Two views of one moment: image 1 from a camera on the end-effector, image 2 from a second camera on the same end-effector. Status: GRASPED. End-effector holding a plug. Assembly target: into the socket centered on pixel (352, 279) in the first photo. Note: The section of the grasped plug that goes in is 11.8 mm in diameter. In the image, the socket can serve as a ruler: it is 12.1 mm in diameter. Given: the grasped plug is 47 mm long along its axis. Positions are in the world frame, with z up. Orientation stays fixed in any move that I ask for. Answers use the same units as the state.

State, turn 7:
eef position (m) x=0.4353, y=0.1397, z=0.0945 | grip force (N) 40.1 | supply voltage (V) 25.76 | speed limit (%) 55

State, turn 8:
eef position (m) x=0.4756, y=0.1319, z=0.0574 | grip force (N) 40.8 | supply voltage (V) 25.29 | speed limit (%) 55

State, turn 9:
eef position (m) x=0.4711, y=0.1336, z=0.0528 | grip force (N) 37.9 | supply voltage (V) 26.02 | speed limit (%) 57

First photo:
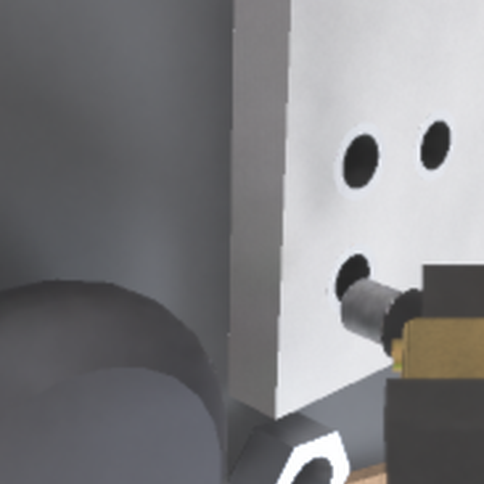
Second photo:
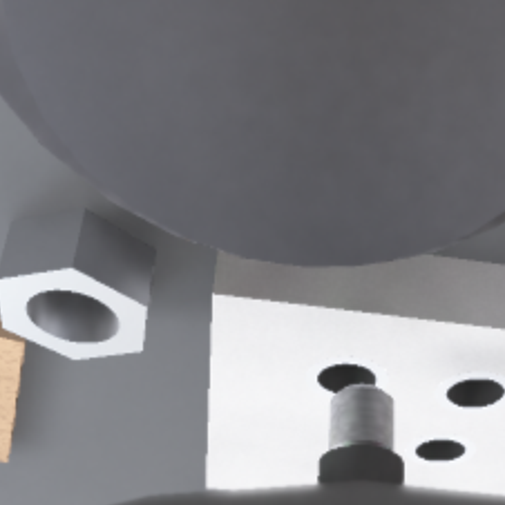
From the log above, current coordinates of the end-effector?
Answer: x=0.4711, y=0.1336, z=0.0528
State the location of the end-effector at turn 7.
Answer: x=0.4353, y=0.1397, z=0.0945
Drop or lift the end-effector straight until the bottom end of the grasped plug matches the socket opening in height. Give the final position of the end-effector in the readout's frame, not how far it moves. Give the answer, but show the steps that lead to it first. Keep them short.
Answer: Now at x=0.4711, y=0.1336, z=0.0528
Move by x=0.0000, y=0.0000, z=-0.0106
x: 0.4711 + 0.0000 = 0.4711
y: 0.1336 + 0.0000 = 0.1336
z: 0.0528 - 0.0106 = 0.0422
So: x=0.4711, y=0.1336, z=0.0422
